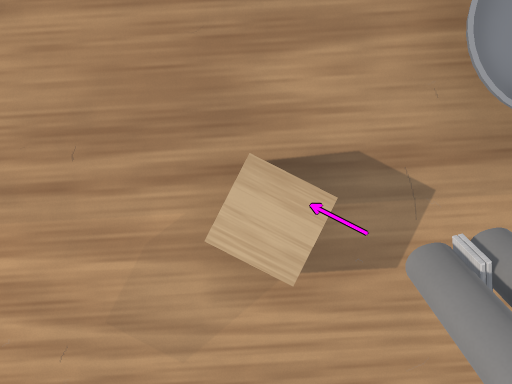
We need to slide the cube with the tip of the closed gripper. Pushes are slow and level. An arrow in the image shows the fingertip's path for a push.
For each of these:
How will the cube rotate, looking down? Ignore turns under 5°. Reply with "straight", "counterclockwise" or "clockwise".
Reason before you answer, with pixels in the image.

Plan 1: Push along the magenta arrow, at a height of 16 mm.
Center of mass: (269, 218)
Path: (366, 233) to (311, 205)
Looking along the push, its line passes 16 mm right of the center of mass.
Pushing on the right turns it counterclockwise.
Answer: counterclockwise
